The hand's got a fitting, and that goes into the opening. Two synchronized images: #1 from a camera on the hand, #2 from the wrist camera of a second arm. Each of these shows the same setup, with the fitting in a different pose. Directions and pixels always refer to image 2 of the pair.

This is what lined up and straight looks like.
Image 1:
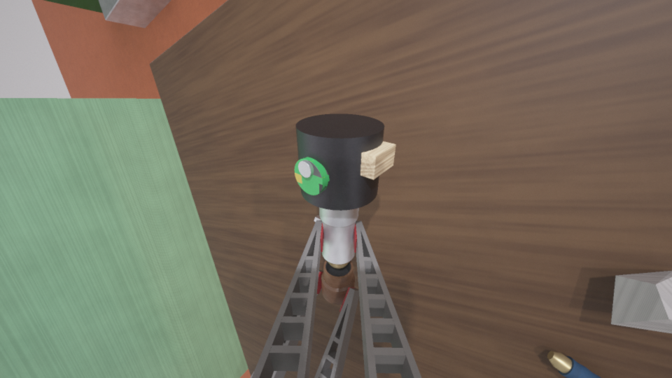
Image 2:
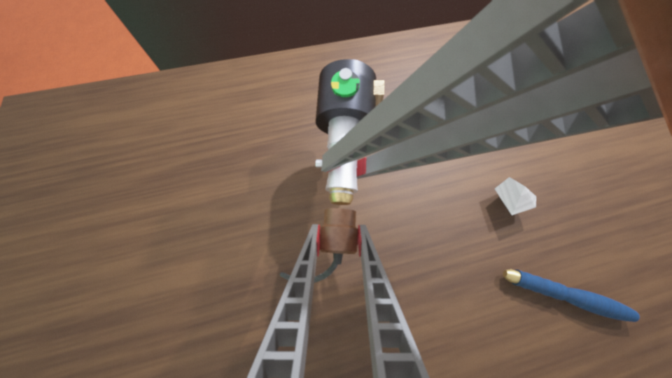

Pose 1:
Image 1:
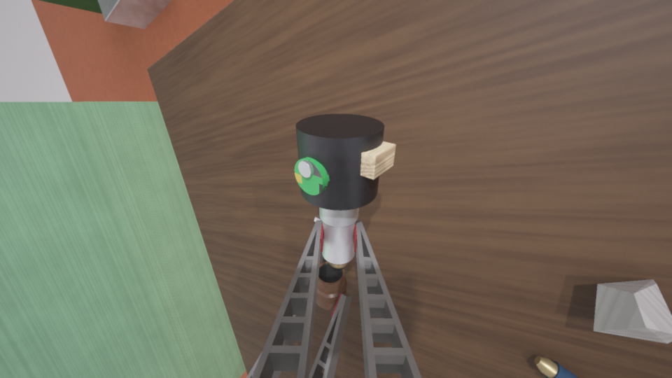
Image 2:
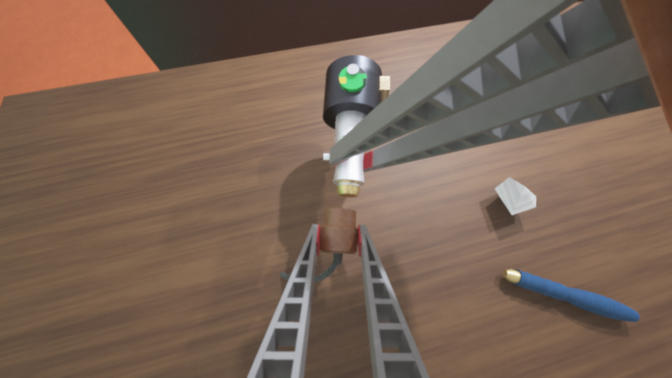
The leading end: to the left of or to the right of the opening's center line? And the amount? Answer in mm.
4 mm right
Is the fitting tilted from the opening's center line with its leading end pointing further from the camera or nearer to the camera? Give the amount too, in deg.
0 deg
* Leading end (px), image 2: (348, 195)

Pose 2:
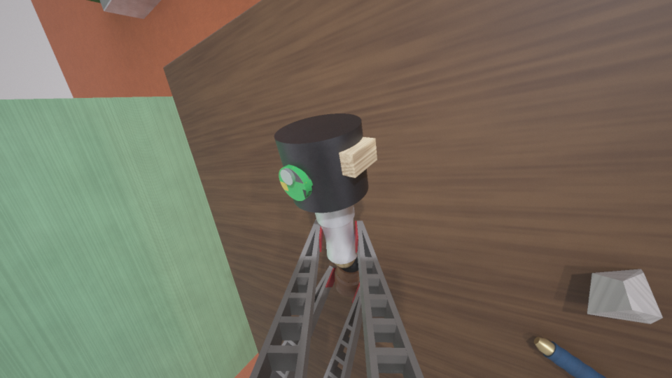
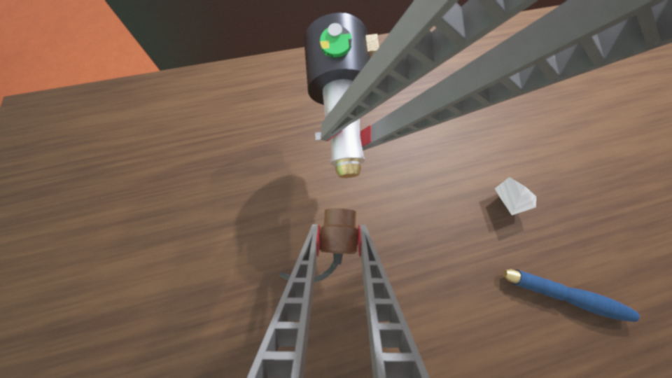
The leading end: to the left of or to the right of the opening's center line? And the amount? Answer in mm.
4 mm right
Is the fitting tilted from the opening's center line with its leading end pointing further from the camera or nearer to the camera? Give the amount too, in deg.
5 deg further
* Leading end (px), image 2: (348, 175)

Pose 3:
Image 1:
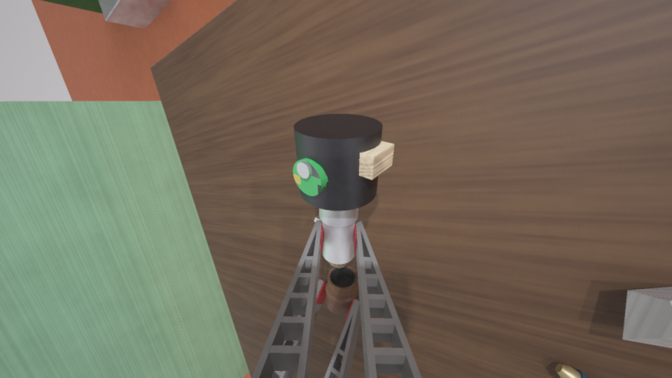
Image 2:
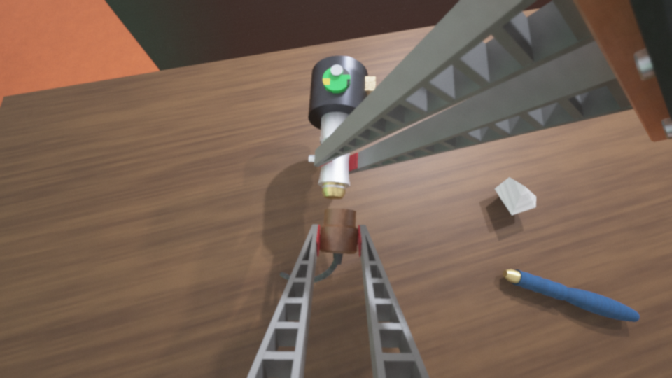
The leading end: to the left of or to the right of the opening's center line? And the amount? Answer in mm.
5 mm left
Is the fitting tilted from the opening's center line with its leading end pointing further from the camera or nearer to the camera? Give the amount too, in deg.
1 deg further
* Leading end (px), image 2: (333, 197)

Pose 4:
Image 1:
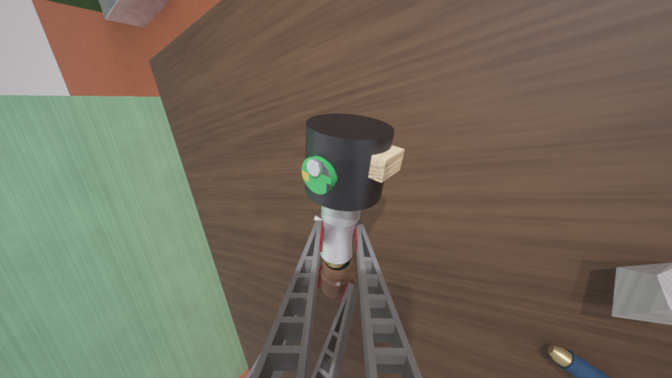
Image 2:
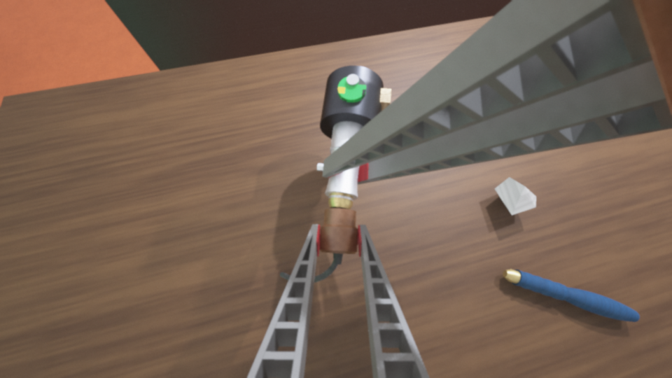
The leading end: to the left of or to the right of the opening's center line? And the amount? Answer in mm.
0 mm
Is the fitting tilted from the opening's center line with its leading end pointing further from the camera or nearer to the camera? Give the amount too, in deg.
2 deg nearer
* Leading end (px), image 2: (339, 208)
